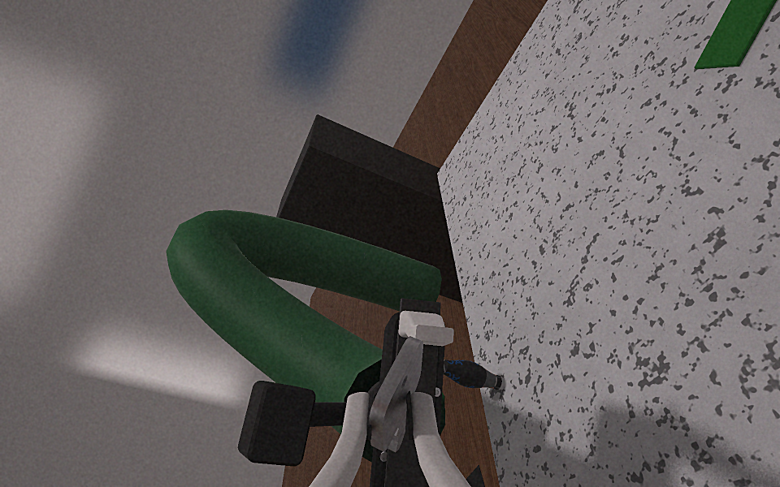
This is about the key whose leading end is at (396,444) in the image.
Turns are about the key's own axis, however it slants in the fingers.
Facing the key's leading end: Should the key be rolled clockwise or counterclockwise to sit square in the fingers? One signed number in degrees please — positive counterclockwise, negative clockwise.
-26
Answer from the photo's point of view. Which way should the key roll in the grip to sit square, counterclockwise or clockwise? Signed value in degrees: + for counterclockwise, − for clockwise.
+26
